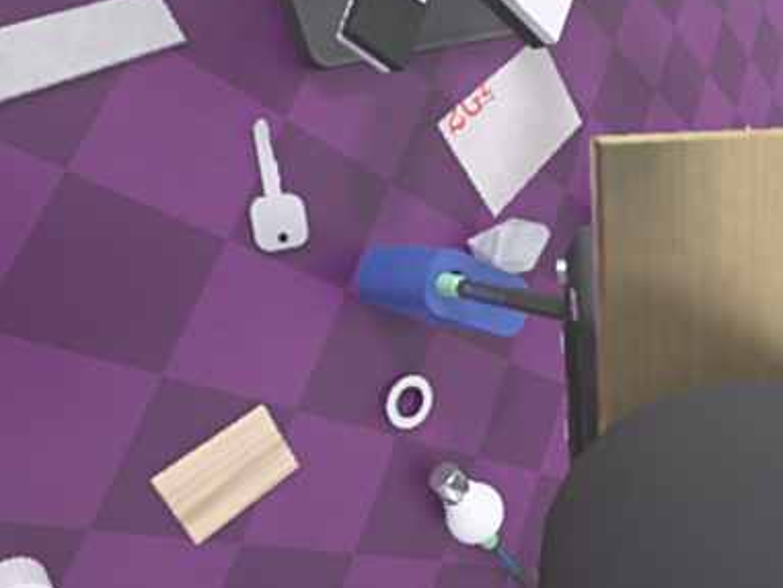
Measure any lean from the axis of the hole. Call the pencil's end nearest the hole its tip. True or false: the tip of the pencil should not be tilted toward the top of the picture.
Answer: True
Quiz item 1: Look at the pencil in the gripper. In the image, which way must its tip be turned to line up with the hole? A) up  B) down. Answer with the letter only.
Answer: B
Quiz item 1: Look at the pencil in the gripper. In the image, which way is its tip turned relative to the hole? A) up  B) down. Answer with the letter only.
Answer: A
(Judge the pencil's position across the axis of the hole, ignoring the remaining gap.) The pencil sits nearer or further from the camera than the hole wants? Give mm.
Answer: Nearer, 6.3 mm.
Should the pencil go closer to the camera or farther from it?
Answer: Farther
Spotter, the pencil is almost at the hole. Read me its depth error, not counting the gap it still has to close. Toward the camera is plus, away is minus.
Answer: +6.3 mm
